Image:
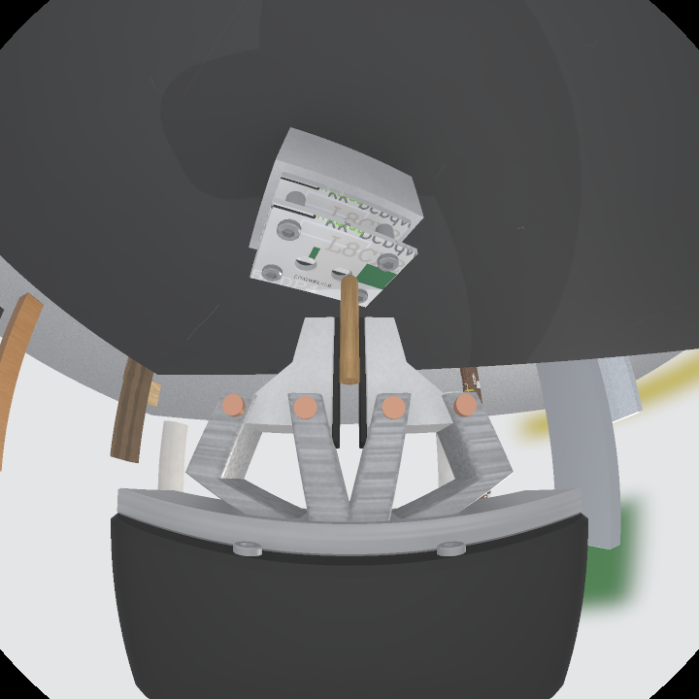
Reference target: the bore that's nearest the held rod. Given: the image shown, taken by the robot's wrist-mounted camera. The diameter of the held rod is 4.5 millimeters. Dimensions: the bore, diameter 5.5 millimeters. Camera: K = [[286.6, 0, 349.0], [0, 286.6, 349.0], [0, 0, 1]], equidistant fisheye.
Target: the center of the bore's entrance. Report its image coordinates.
(341, 274)
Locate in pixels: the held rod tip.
(349, 276)
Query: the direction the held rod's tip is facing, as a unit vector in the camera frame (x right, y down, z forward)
[0.00, -0.90, 0.43]
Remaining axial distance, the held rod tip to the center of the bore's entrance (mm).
0.2 mm
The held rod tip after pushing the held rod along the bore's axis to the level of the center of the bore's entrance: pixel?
(349, 276)
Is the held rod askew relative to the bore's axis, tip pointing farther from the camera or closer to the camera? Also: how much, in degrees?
0°
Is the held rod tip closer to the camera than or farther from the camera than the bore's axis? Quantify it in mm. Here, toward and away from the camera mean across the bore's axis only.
farther, 0.6 mm
